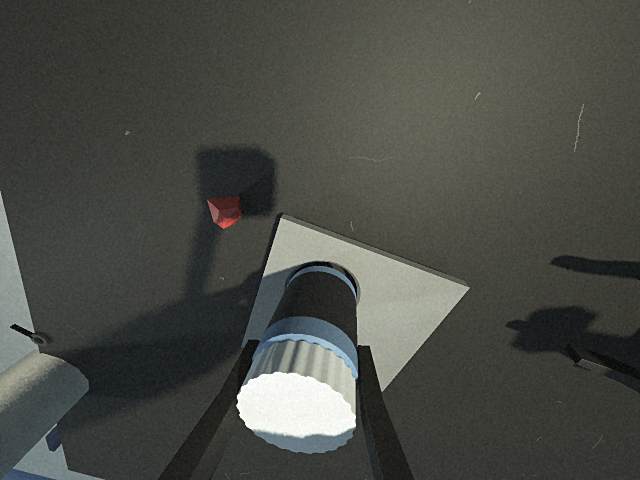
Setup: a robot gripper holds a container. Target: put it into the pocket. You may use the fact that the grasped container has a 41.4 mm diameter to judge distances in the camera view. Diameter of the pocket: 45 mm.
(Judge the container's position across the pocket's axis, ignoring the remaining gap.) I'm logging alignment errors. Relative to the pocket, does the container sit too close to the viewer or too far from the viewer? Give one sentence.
It sits too close to the viewer.
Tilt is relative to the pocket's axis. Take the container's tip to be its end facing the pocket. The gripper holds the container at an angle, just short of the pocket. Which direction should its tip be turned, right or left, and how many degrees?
Left, 4 degrees
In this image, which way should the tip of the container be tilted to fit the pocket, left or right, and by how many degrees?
Left, 4 degrees
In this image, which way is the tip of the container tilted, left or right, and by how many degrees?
Right, 4 degrees
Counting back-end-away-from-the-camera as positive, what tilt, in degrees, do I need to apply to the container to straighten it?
4 degrees
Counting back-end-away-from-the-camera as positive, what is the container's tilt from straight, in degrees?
-4 degrees
